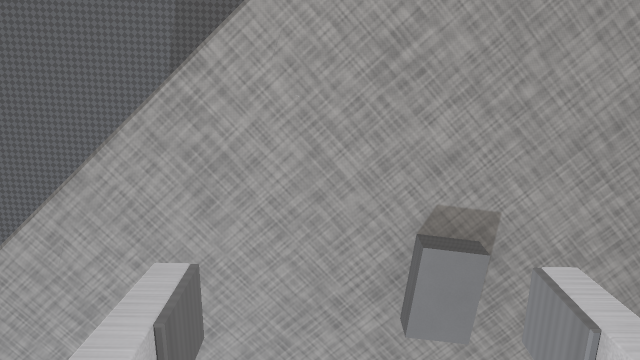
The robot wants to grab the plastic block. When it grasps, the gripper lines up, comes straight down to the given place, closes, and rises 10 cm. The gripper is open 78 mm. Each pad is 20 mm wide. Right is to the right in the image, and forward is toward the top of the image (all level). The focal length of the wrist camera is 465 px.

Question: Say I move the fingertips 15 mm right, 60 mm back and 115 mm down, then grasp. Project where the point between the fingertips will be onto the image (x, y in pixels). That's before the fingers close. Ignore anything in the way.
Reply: (371, 288)

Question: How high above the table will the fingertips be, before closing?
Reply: 4 mm

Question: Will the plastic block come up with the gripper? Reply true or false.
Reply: false

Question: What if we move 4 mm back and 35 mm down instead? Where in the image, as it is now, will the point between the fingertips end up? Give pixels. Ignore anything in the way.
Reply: (354, 256)

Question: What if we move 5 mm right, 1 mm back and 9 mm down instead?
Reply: (380, 288)

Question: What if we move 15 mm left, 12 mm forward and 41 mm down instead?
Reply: (308, 200)

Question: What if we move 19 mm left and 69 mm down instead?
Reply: (299, 207)

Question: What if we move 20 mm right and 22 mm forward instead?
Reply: (454, 216)

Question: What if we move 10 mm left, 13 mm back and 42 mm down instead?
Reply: (322, 271)

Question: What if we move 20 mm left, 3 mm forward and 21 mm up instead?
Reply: (272, 346)
